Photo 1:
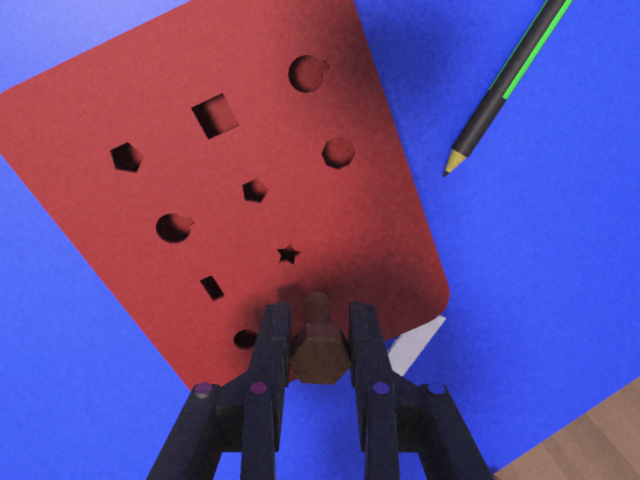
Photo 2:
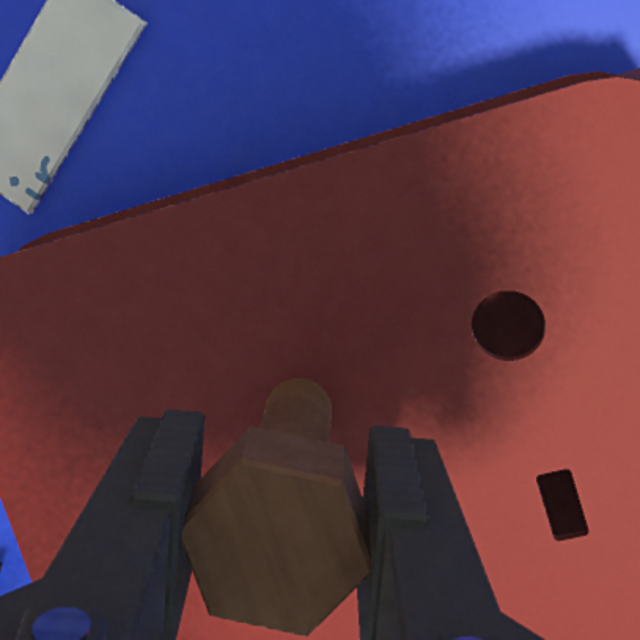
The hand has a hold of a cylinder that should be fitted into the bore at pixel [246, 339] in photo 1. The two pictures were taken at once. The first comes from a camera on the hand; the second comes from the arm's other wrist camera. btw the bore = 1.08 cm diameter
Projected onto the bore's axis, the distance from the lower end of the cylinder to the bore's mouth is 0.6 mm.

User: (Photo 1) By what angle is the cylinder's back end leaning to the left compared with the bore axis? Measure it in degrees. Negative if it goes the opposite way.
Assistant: 5.7
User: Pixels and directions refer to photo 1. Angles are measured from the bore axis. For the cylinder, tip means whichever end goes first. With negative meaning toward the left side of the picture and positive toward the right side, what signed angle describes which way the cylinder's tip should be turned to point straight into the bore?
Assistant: -5.7°
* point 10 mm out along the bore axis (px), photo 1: (246, 355)
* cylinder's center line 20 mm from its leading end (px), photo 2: (287, 473)
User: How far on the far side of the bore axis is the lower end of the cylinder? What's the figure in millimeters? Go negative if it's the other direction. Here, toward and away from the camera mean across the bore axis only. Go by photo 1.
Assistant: -15.4
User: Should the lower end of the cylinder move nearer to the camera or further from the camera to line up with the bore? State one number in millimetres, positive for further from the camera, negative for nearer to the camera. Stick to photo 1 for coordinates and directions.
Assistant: 15.4
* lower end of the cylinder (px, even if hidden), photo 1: (316, 301)
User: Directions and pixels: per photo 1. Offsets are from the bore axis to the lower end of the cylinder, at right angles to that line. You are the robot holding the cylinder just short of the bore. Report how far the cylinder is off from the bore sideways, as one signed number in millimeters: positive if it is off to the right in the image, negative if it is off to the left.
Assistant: +30.8 mm
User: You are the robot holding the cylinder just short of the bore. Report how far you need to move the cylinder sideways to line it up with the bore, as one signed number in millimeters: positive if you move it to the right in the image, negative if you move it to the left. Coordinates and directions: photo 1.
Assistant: -30.8 mm
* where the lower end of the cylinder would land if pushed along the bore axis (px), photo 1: (315, 300)
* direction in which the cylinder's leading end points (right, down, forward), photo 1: [-0.05, -0.44, 0.89]
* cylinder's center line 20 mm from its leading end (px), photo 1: (318, 331)
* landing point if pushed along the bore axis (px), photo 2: (299, 406)
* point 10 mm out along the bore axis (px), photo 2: (512, 350)
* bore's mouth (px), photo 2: (508, 325)
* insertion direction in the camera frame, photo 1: [-0.15, -0.44, 0.88]
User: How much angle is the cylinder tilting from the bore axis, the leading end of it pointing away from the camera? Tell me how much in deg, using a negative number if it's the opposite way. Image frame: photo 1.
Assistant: 0.4
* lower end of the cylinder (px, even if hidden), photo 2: (299, 407)
